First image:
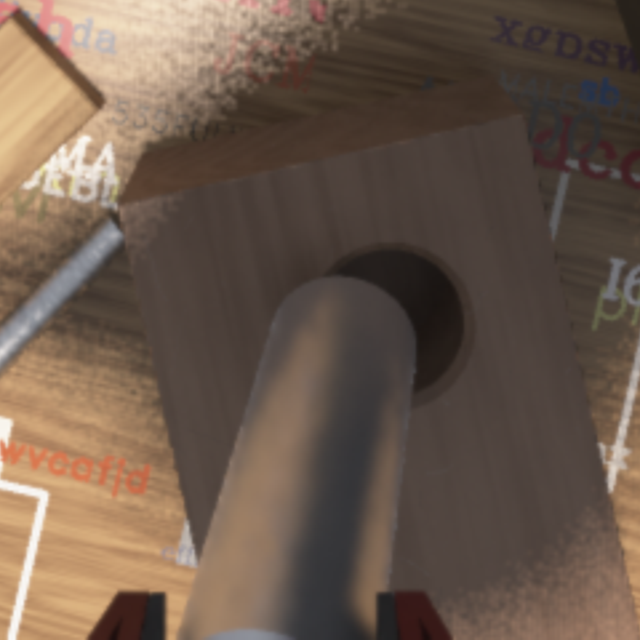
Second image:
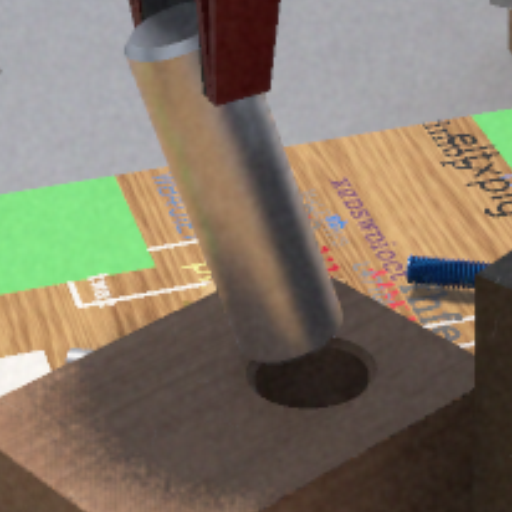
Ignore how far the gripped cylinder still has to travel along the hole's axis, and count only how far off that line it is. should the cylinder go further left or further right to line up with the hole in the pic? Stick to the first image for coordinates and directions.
further right
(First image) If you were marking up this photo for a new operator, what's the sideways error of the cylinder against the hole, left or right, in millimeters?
Left, 7.8 mm
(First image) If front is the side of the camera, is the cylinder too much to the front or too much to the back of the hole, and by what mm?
Too much to the front, 1.3 mm.
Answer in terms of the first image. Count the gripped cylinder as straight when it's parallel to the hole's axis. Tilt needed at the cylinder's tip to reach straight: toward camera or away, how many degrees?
Away, 11°
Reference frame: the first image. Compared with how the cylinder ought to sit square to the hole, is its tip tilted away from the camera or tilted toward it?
Toward it
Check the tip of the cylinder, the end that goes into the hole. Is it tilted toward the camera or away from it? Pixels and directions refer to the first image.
Toward the camera
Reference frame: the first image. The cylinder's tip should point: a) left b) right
a
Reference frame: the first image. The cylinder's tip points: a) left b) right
b
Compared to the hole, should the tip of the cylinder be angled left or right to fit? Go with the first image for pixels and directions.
Left.
